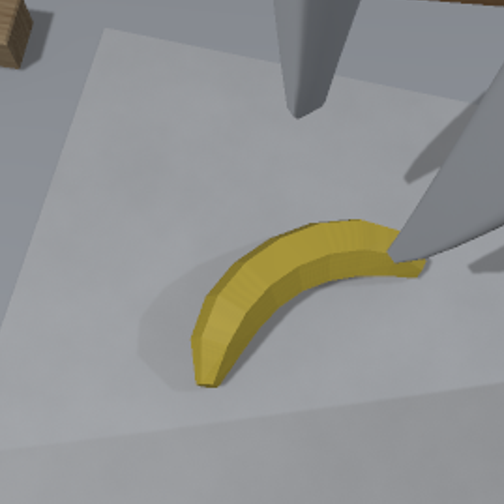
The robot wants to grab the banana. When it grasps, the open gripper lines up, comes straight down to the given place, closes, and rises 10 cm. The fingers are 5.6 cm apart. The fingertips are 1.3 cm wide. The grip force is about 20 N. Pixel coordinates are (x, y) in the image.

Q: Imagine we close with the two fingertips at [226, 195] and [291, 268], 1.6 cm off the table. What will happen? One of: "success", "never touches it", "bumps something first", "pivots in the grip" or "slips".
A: bumps something first
